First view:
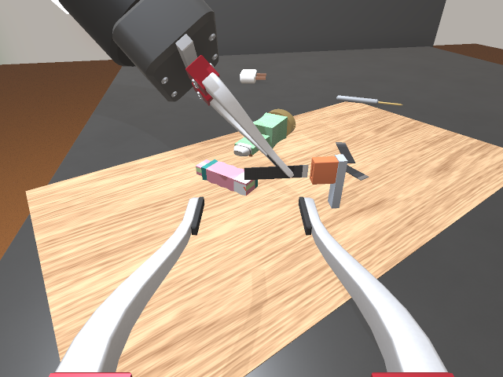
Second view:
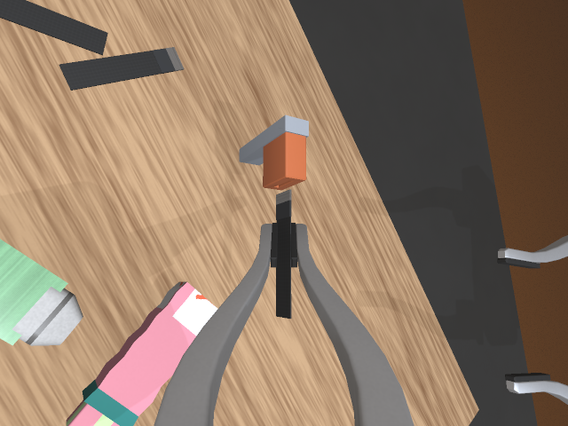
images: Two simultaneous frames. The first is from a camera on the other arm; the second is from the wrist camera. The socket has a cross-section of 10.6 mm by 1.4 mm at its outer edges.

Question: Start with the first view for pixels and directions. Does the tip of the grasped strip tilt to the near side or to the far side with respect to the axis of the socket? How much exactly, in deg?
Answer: 0°
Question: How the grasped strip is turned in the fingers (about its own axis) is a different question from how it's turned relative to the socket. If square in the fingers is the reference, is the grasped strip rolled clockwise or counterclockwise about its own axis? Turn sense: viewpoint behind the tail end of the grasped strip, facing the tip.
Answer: clockwise
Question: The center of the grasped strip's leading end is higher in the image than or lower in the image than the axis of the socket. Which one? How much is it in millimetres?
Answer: 0.0 mm
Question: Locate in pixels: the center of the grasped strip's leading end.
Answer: (307, 171)
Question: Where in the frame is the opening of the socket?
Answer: (312, 170)
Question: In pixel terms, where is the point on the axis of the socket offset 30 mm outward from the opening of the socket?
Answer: (270, 172)
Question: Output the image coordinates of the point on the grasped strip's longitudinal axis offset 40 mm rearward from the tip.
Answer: (252, 173)
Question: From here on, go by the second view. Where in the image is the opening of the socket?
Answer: (283, 184)
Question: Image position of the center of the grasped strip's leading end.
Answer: (283, 192)
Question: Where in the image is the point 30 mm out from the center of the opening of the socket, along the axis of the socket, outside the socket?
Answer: (283, 264)
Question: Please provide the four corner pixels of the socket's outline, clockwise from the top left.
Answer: (275, 187), (289, 180), (292, 181), (278, 187)
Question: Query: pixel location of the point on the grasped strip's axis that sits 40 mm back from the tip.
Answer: (283, 301)
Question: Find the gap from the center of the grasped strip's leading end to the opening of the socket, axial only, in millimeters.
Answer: 3.1 mm
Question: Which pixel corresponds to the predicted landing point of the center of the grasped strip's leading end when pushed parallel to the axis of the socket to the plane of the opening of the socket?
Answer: (283, 184)
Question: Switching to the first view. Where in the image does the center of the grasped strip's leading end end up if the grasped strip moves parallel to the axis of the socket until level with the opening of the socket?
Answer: (312, 170)
